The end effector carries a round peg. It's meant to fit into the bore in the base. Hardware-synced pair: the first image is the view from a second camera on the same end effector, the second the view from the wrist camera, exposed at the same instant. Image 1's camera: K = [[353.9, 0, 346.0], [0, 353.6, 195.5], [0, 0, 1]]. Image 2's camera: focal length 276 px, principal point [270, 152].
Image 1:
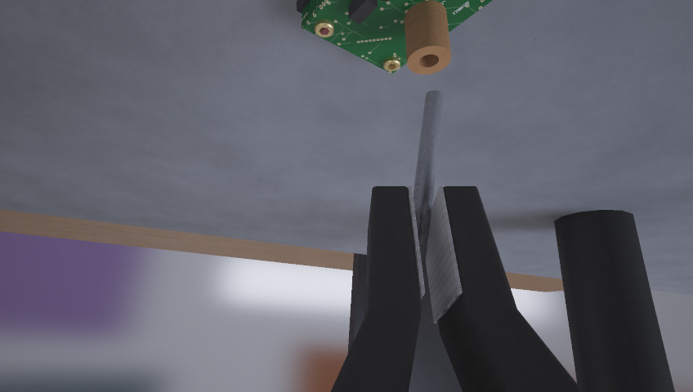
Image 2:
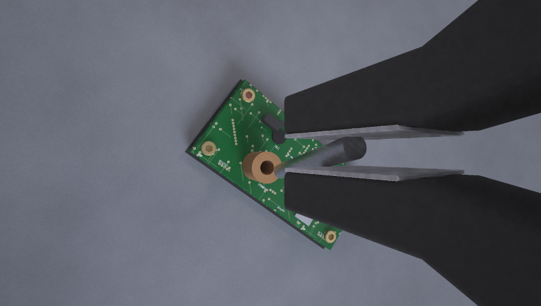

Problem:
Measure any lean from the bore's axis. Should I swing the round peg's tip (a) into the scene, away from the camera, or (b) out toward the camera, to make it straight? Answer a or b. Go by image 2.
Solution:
b
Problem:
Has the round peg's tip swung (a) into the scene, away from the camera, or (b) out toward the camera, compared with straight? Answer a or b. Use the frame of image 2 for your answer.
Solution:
a
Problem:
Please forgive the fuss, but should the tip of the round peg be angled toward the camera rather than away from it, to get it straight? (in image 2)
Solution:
Yes
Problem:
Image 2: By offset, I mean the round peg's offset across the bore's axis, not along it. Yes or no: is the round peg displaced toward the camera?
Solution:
No
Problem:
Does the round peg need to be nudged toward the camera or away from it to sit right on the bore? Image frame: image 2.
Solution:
Toward it
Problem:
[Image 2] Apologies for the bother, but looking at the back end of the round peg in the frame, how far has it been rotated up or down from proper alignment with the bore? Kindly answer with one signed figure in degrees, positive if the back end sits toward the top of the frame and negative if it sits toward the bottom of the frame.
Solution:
+8.8°
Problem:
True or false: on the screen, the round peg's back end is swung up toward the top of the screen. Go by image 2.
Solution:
True
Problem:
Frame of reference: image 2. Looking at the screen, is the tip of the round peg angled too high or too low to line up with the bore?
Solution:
Too low
